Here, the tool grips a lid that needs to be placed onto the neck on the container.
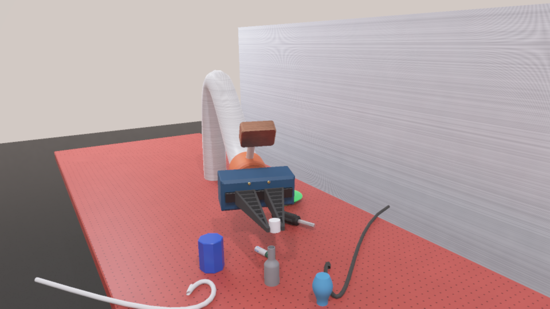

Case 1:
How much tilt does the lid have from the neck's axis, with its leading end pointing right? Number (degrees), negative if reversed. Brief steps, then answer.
Leading end at [274, 230]
10 mm back along its center line: [274, 224]
If it were straight, that would be at [274, 224]
The difference has a component of 0.2 px left
At about 0.68 px/mm, that's 0.2 / 0.68 = 0.3 mm
Its rear end leans asin(0.3 / 10) = 2° that way, so its leading end points right
Answer: 2
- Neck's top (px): [271, 247]
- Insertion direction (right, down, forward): [0.01, 0.96, 0.26]
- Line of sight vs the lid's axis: 68 degrees
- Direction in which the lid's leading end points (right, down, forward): [0.04, 0.98, 0.20]
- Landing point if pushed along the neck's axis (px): [275, 247]
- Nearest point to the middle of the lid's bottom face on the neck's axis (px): [271, 230]
